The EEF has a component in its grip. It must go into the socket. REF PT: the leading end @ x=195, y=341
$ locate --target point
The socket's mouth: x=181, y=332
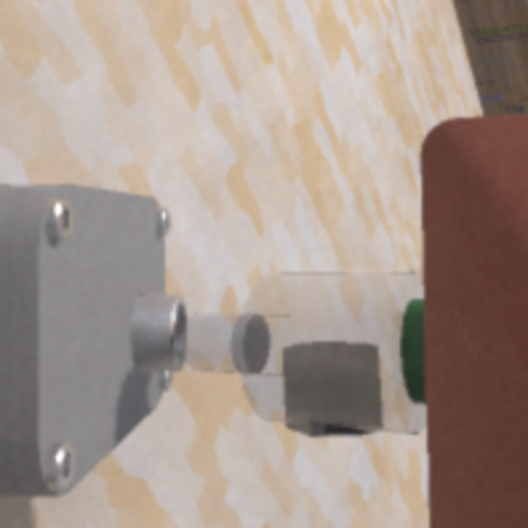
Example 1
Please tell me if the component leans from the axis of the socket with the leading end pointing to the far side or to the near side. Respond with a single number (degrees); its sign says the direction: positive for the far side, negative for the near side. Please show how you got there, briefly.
If it were straight, the component would be seen about 79° from end-on
It's seen about 58° from end-on
Its tail end leans 79 - 58 = 21° to the near side, so its leading end points to the far side
Answer: 21

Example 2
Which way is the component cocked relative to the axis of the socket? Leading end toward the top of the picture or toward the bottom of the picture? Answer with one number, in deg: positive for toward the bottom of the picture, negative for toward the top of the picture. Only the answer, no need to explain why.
-2

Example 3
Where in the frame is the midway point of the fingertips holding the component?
x=485, y=346

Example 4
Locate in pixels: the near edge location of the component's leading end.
x=180, y=341

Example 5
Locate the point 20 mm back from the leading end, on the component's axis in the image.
x=288, y=345

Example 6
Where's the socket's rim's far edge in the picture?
x=187, y=332

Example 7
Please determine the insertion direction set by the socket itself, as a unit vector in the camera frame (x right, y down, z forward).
[-0.99, 0.05, 0.13]

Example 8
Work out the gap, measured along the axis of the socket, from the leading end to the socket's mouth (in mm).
3.6 mm

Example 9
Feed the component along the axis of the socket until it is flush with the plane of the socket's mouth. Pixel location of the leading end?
x=177, y=341

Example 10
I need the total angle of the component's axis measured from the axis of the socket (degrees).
21°
